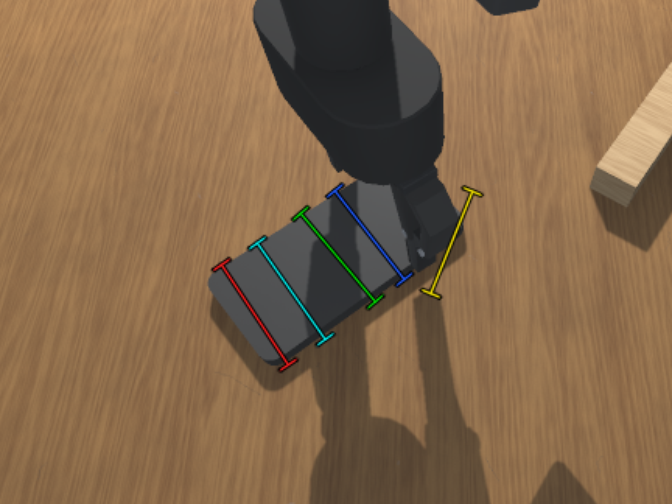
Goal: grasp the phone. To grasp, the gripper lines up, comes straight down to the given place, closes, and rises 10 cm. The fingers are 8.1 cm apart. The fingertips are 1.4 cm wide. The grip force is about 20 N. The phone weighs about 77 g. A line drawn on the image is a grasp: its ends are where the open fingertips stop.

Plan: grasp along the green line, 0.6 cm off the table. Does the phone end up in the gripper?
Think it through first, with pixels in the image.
Open fingertips: (300, 213) and (375, 301)
Way in: clear.
The fingers overlap it by 0.3 cm from their tips.
Width at the pads: 7.1 cm
Once gripped, the pads press on it head-on.
Weight: about 77 g
Center of mass: (340, 253), 0.3 cm horizontally from the middle of where it's gripped
The pads can hold that.
Answer: Yes.
